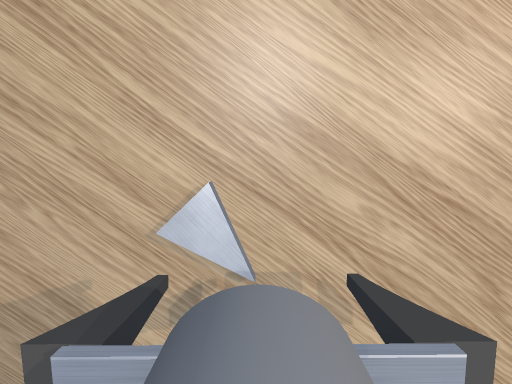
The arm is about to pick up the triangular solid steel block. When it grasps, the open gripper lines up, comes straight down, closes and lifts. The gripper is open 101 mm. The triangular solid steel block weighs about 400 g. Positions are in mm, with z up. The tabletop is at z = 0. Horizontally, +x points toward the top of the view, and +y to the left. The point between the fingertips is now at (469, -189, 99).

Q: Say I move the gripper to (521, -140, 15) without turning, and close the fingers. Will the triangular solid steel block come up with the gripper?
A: No.

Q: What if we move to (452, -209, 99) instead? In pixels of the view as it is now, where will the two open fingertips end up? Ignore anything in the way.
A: (204, 310) and (381, 309)

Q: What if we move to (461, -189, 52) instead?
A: (189, 263) and (324, 262)

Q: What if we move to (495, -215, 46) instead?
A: (225, 216) and (358, 215)

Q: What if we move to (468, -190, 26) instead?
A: (198, 244) and (318, 243)

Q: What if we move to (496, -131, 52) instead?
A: (110, 217) and (247, 216)

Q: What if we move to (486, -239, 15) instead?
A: (257, 220) and (372, 219)

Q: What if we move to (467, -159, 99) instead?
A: (117, 285) and (294, 283)
